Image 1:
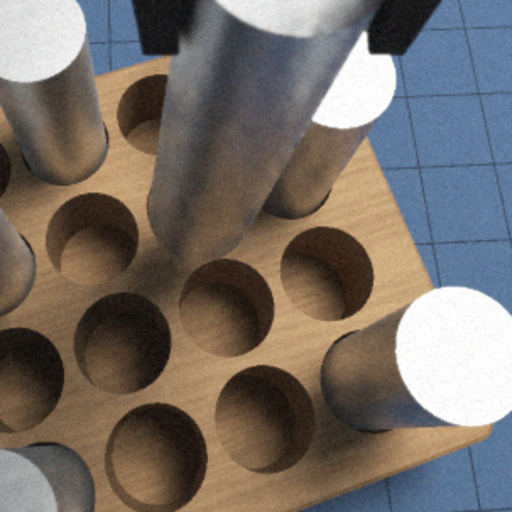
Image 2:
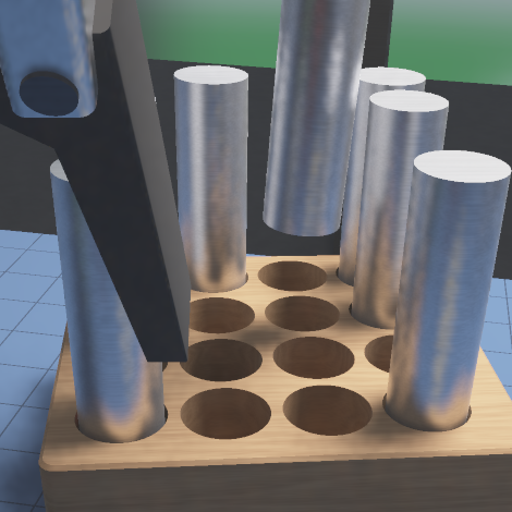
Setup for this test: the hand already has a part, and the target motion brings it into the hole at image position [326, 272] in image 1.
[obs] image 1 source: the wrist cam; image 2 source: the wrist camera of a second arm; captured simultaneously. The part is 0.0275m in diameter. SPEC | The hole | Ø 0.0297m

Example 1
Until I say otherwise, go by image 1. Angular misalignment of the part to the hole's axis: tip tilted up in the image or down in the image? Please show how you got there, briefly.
Tip at (198, 211)
50 mm back along its center line: (222, 146)
If it were straight, that would be at (209, 151)
The difference has a component of 6.2 px up in the image
At about 4.43 px/mm, that's 6.2 / 4.43 = 1.4 mm
Its back end leans asin(1.4 / 50) = 2° that way, so its tip points down in the image
=> Down

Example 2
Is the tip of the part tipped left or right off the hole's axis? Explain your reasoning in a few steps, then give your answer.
Tip at (198, 211)
50 mm back along its center line: (222, 146)
If it were straight, that would be at (209, 151)
The difference has a component of 13.1 px right
At about 4.66 px/mm, that's 13.1 / 4.66 = 2.8 mm
Its back end leans asin(2.8 / 50) = 3° that way, so its tip points left
=> Left

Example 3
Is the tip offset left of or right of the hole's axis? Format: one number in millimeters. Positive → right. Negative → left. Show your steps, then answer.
Tip at (198, 211), hole at (326, 272)
Gap along the axis ≈ 43.6 mm
Pushed straight in, it lands at (193, 246)
Its miss has a component of 133.0 px left
Scale that way ≈ 3.15 px/mm
Offset = 133.0 / 3.15 = 42.2 mm
=> -42.2

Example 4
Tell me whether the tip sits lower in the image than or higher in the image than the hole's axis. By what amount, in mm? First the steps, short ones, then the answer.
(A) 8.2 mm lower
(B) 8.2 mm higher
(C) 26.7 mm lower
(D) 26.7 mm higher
Tip at (198, 211), hole at (326, 272)
Gap along the axis ≈ 43.6 mm
Pushed straight in, it lands at (193, 246)
Its miss has a component of 26.0 px up in the image
Scale that way ≈ 3.17 px/mm
Offset = 26.0 / 3.17 = 8.2 mm
=> B
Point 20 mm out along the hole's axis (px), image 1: (339, 260)
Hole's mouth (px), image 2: (404, 354)
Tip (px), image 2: (301, 221)
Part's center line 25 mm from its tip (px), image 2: (309, 151)
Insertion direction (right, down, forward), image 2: [-0.03, 0.84, 0.55]
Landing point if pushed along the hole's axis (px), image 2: (296, 328)
